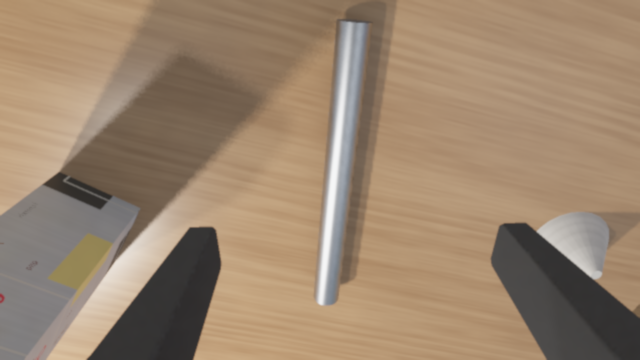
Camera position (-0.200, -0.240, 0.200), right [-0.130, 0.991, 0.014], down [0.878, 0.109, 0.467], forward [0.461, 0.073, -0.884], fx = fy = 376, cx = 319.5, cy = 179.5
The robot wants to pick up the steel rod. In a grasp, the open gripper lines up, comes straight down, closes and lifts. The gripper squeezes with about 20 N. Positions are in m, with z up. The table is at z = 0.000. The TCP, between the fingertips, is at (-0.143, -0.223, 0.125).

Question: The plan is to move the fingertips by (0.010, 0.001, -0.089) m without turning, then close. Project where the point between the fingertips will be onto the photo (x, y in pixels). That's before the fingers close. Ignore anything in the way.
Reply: (337, 144)

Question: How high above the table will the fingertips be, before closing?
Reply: 0.036 m

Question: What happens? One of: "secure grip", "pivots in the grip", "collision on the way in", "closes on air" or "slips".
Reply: closes on air

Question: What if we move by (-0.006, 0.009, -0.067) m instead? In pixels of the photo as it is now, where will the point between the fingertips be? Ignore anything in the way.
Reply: (365, 131)

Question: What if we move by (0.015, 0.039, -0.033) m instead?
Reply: (449, 232)
